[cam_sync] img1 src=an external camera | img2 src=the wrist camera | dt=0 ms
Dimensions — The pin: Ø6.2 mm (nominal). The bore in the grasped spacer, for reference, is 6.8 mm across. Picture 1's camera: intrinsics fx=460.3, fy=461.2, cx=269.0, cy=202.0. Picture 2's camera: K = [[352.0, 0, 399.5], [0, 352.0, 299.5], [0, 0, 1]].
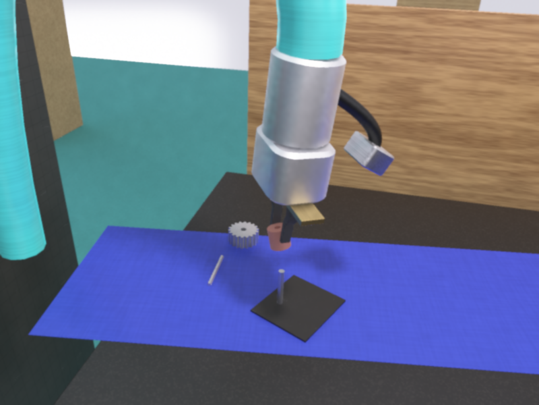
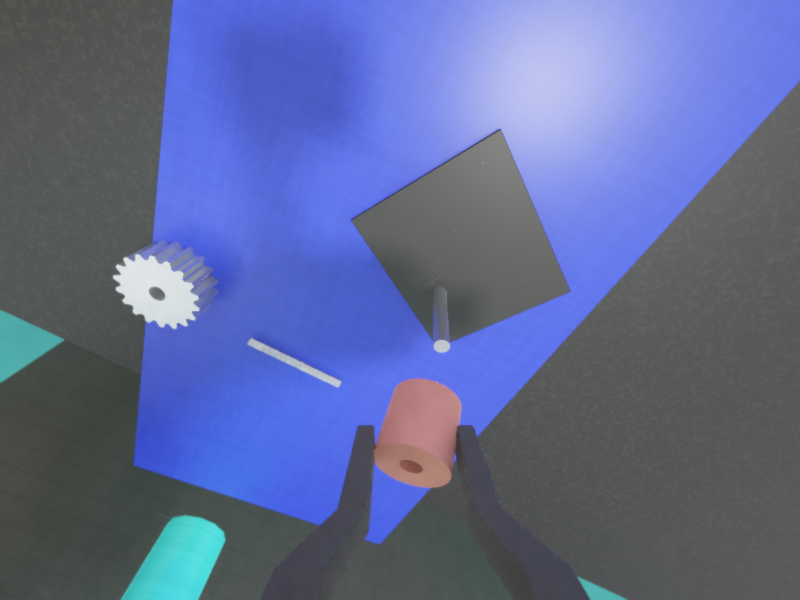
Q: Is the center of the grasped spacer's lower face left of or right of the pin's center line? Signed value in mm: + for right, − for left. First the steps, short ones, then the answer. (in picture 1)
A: Leading end at (280, 246), pin at (281, 271)
Gap along the axis ≈ 28.3 mm
Pushed straight on, it lands at (279, 268)
Its miss has a component of 2.2 px left
Scale that way ≈ 0.94 px/mm
Offset = 2.2 / 0.94 = 2.3 mm
=> -2.3
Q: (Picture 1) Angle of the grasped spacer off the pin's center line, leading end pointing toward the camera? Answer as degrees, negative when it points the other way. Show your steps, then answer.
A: If it were straight, the grasped spacer would be seen about 56° from end-on
It's seen about 63° from end-on
Its tail end leans 63 - 56 = 7° away from the camera, so its leading end points toward the camera
=> 7
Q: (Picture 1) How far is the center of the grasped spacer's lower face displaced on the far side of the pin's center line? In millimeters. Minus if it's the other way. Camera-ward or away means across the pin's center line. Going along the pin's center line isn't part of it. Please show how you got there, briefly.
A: Picture 1: leading end at (280, 246), pin at (281, 271)
Picture 2: leading end at (427, 401), pin at (441, 346)
Let g be the gap along the axis, d the offset away from picture 1's camera, and s the offset to the right in picture 1
s ≈ -2.4 mm
In picture 1 it looks 25.5 mm out along the axis: 0.8 g + 0.6 d = 25.5
In picture 2 it looks -5.3 mm across the axis (right is positive): -0.88 d + 0.48 s = -5.3
Solving: g = 28.3 mm, d = 4.7 mm
=> 4.7
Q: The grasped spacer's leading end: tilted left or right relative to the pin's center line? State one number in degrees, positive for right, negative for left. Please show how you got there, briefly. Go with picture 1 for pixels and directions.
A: Leading end at (280, 246)
20 mm back along its center line: (277, 228)
If it were straight, that would be at (281, 229)
The difference has a component of 3.9 px left
At about 0.97 px/mm, that's 3.9 / 0.97 = 4.0 mm
Its tail end leans asin(4.0 / 20) = 12° that way, so its leading end points right
=> 12
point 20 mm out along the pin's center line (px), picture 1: (282, 255)
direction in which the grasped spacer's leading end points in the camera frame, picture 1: [0.16, 0.92, 0.36]
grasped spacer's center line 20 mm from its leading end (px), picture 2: (412, 460)
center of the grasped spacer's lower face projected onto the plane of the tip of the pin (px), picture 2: (428, 346)
